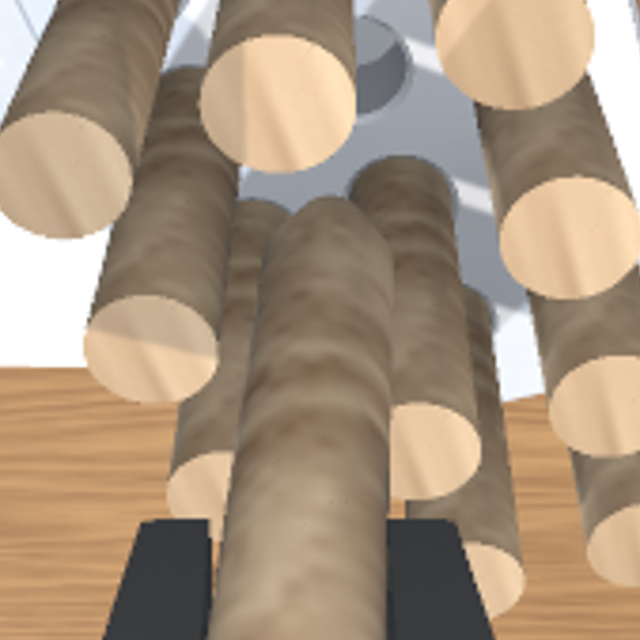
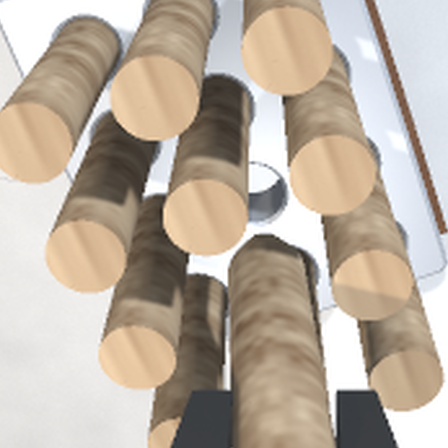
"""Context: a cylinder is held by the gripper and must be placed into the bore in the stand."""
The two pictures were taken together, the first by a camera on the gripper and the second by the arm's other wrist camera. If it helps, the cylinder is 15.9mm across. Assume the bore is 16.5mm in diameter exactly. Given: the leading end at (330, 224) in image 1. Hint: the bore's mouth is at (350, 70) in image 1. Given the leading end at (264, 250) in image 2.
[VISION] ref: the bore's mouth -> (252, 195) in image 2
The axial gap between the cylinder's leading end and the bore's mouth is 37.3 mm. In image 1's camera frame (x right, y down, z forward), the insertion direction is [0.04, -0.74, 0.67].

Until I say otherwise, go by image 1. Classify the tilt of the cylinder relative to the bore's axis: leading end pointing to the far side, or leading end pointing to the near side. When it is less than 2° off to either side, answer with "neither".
neither

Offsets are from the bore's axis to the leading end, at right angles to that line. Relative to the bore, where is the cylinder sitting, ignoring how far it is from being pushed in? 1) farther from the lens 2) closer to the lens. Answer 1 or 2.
1

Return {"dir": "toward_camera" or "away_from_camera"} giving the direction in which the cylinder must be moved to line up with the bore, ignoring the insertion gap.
{"dir": "toward_camera"}

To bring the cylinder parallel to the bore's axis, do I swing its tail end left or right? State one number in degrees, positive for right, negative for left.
2

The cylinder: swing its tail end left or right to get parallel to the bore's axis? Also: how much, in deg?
Right, 2°
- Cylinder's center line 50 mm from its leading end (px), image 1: (308, 497)
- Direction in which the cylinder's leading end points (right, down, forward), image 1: [0.07, -0.75, 0.65]
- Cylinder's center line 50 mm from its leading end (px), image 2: (278, 388)
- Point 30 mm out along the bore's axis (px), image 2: (252, 252)
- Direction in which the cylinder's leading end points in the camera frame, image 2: [-0.06, -0.34, 0.94]
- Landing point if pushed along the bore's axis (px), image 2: (262, 179)
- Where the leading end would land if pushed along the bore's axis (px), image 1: (332, 96)

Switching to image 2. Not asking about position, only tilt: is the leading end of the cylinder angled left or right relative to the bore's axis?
Left

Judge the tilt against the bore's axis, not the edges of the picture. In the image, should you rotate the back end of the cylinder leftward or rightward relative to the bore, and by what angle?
Leftward, 2°
